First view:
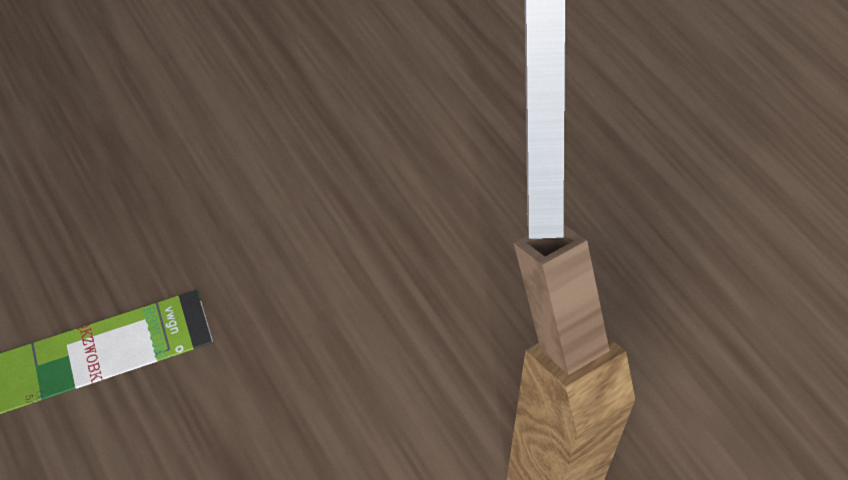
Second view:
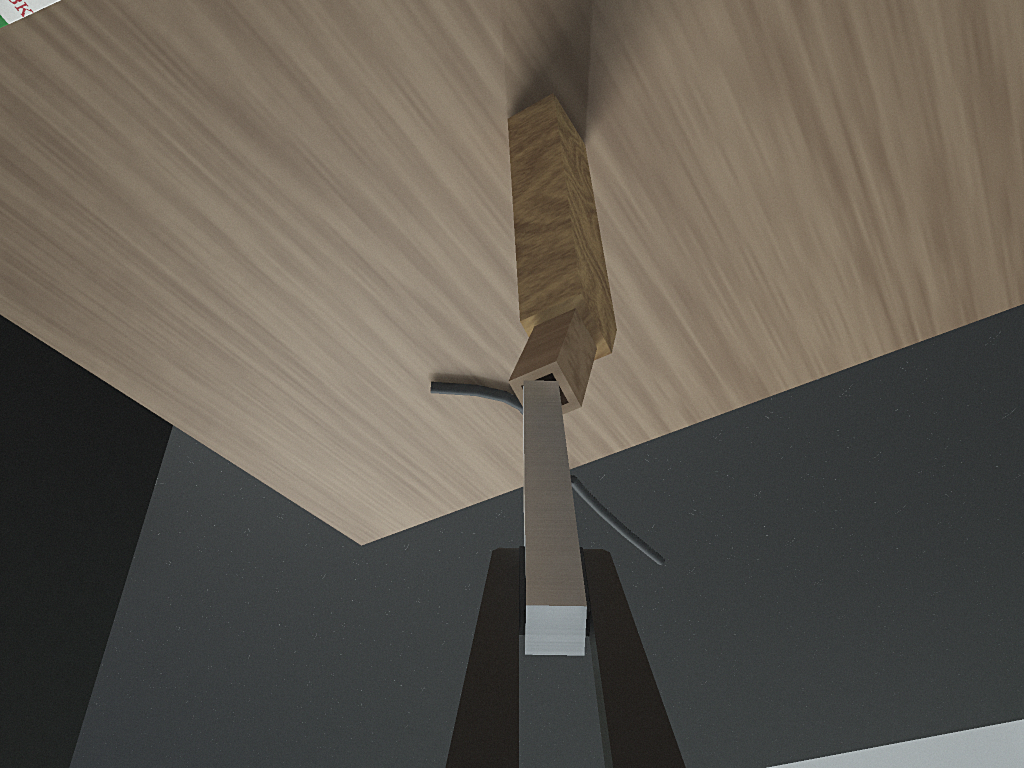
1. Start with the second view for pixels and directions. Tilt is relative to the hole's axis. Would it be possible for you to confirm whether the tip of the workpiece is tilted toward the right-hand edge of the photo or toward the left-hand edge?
It is tilted toward the left-hand edge.
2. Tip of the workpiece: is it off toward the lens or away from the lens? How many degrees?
Away from the lens, 8°
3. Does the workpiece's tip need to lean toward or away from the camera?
It needs to lean toward the camera.
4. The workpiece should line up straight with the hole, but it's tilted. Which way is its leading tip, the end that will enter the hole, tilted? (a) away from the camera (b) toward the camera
a
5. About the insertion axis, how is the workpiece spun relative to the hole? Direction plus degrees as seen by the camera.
CW 29°
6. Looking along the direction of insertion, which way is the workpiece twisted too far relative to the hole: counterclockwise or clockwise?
clockwise
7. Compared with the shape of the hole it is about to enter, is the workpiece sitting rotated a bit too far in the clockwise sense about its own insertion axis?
Yes
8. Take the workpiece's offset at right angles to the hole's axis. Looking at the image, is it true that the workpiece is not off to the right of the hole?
Yes
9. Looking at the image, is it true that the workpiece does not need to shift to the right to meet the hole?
No
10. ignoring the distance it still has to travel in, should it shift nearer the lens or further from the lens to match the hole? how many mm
further from the lens, 0.6 mm
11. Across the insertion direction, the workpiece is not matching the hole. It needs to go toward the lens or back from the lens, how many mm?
Back from the lens, 0.6 mm.
